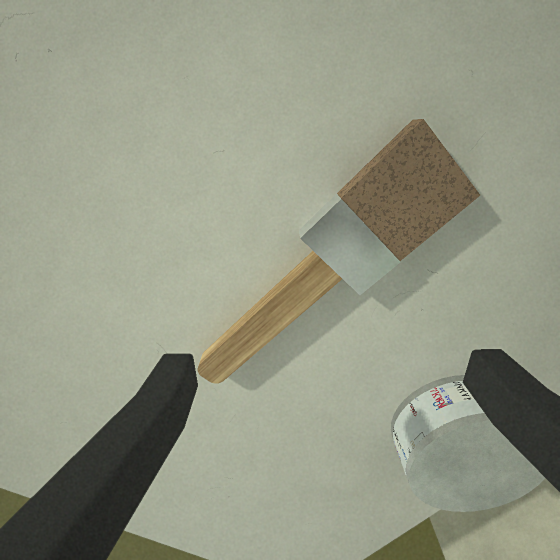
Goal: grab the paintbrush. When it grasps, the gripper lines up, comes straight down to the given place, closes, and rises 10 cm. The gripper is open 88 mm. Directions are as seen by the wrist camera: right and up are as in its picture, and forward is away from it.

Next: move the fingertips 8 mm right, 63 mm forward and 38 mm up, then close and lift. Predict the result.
It's held firmly, and lifts cleanly.
